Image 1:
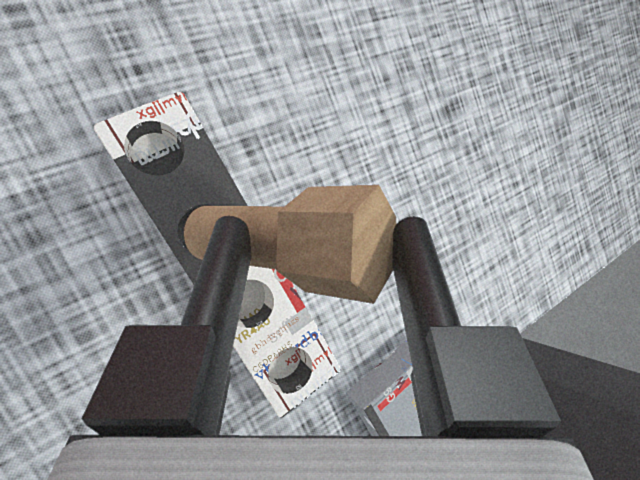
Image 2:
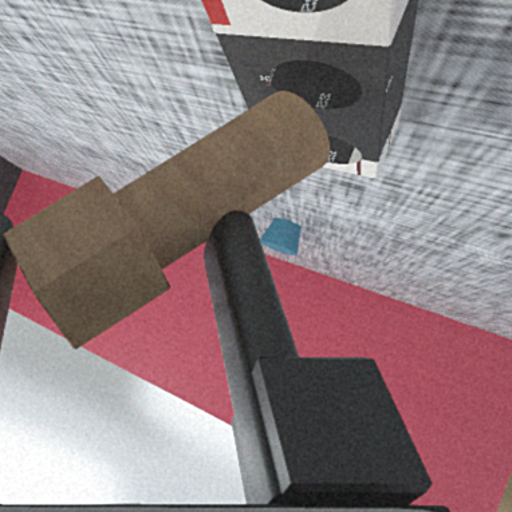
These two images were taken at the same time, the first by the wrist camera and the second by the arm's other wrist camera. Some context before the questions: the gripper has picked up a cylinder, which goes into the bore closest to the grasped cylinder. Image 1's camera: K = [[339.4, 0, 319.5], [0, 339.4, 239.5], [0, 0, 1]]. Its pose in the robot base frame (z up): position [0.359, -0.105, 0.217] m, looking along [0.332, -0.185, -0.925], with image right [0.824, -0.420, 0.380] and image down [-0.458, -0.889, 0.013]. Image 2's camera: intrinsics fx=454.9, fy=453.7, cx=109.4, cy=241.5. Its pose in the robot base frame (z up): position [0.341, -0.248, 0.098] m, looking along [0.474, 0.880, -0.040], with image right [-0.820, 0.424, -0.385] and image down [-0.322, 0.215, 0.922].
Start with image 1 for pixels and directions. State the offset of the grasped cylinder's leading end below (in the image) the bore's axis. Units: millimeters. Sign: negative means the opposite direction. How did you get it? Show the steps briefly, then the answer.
Tip at [207, 233], bore at [205, 230]
Gap along the axis ≈ 15.9 mm
Pushed straight in, it lands at [205, 233]
Its miss has a component of 3.1 px down in the image
Scale that way ≈ 1.86 px/mm
Offset = 3.1 / 1.86 = 1.7 mm
So: +1.7
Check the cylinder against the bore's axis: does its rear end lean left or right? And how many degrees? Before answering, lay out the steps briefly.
Tip at [207, 233]
50 mm back along its center line: [287, 238]
If it were straight, that would be at [218, 232]
The difference has a component of 73.9 px right
At about 2.58 px/mm, that's 73.9 / 2.58 = 28.6 mm
Its rear end leans asin(28.6 / 50) = 35° that way, so its tip points left
So: 35° right
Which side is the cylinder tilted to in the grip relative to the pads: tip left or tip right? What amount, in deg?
57° left
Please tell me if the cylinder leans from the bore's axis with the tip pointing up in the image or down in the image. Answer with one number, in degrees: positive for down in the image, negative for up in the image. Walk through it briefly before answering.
Tip at [207, 233]
50 mm back along its center line: [287, 238]
If it were straight, that would be at [218, 232]
The difference has a component of 6.5 px down in the image
At about 2.59 px/mm, that's 6.5 / 2.59 = 2.5 mm
Its rear end leans asin(2.5 / 50) = 3° that way, so its tip points up in the image
So: -3
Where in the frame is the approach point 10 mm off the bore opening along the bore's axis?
[206, 229]
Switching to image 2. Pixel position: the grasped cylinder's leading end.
[296, 131]
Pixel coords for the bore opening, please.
[313, 86]
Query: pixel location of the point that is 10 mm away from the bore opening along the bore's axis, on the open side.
[301, 115]
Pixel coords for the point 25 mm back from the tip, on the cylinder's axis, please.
[228, 174]
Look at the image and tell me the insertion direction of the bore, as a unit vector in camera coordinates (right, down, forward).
[0.39, -0.92, 0.04]
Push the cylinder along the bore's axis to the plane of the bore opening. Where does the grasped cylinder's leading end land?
[315, 83]
